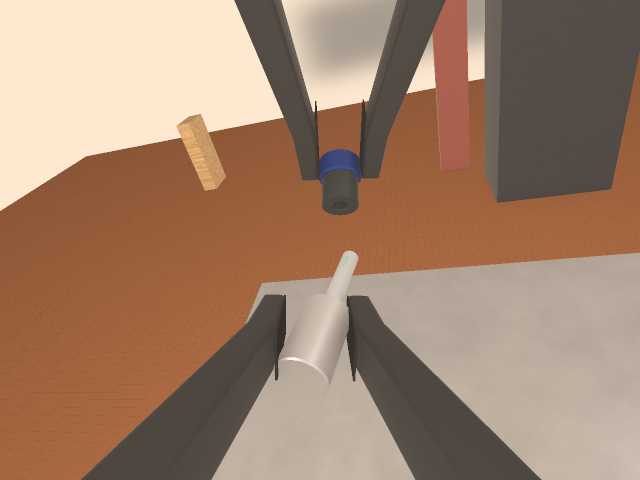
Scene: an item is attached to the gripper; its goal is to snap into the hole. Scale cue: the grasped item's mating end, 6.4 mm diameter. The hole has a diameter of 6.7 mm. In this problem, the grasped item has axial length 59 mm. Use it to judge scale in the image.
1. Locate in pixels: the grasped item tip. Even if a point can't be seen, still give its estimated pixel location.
[350, 256]
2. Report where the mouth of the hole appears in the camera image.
[340, 206]
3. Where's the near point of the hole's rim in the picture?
[340, 202]
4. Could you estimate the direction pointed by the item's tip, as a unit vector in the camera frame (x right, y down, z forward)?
[0.30, -0.54, 0.78]
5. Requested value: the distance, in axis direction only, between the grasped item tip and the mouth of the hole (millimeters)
24.8 mm
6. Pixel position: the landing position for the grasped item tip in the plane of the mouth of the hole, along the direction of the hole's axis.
[349, 203]
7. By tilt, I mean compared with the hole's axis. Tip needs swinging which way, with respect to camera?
Toward the camera.
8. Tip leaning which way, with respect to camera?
Away from the camera.
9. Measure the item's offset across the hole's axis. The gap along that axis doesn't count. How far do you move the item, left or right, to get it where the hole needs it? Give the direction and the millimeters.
3.8 mm left
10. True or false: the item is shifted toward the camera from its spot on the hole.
True
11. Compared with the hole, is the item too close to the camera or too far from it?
Too close
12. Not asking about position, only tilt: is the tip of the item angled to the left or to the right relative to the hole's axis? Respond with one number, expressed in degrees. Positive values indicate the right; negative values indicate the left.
15
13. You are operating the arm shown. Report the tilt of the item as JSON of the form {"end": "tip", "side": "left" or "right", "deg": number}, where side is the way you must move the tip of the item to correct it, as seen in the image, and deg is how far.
{"end": "tip", "side": "left", "deg": 15}
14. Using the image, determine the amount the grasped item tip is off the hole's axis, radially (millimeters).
4.3 mm
